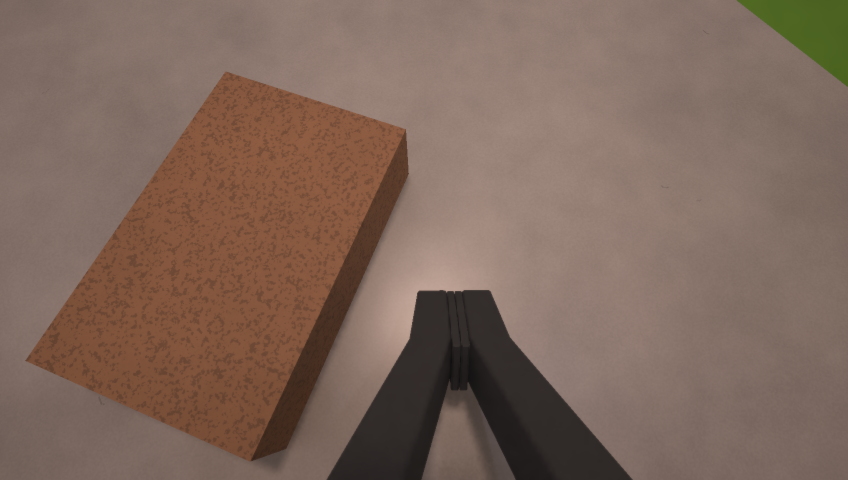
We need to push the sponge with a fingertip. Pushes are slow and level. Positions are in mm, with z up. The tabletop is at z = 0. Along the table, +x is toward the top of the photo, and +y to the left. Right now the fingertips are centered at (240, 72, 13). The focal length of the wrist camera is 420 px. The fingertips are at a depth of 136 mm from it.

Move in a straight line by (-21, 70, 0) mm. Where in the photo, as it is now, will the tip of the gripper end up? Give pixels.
(226, 378)

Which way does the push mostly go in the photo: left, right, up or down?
left

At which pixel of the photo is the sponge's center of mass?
(254, 249)

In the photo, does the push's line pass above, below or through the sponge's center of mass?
Below it

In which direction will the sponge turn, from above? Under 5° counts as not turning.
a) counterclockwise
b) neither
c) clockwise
c
